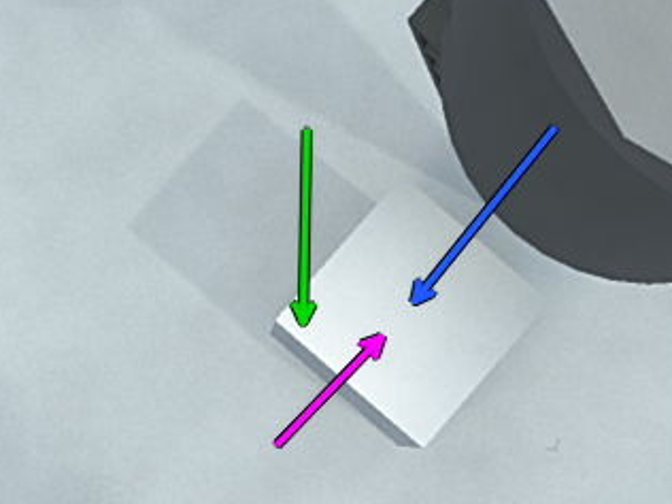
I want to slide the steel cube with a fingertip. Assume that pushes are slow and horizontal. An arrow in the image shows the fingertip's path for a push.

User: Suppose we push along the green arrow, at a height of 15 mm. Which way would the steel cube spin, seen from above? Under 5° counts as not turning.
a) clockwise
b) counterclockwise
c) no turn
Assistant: b
